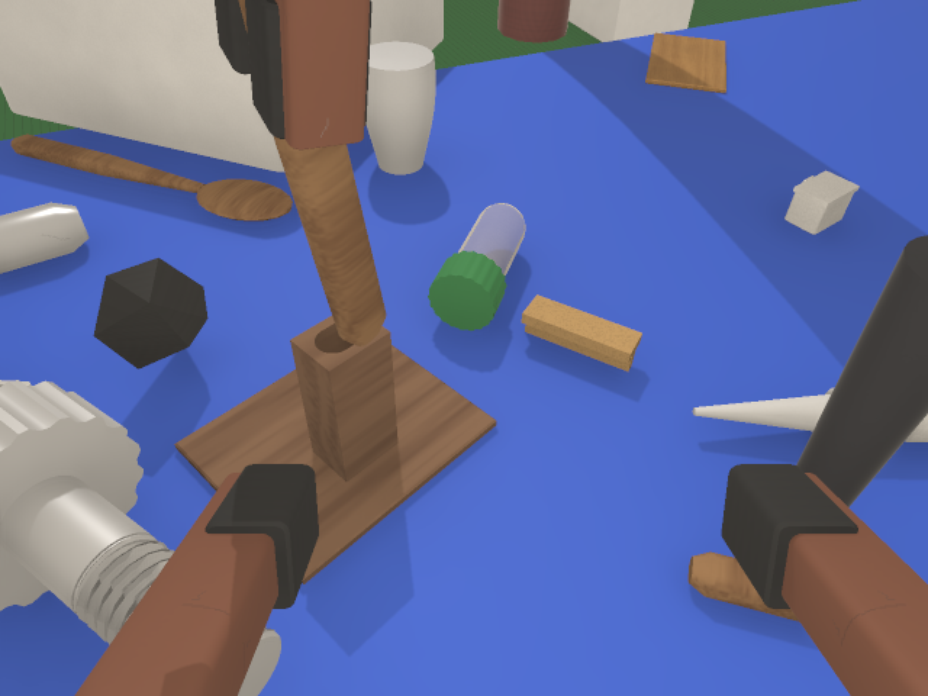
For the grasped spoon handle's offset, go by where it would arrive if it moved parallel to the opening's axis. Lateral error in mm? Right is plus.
5.4 mm
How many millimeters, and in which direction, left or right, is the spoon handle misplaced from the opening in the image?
5.4 mm, right
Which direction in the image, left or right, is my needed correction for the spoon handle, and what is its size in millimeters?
Left, 5.4 mm
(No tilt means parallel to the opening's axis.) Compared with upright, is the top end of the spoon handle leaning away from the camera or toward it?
toward
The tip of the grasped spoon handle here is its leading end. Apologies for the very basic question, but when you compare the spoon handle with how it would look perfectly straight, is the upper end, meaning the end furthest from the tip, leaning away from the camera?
No
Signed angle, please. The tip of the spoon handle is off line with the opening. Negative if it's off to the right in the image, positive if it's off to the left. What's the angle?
-7°
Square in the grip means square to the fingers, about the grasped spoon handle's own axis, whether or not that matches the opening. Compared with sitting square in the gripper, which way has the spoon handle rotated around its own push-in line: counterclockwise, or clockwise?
It has rotated counterclockwise, by 23 degrees.
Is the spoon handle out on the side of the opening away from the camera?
No
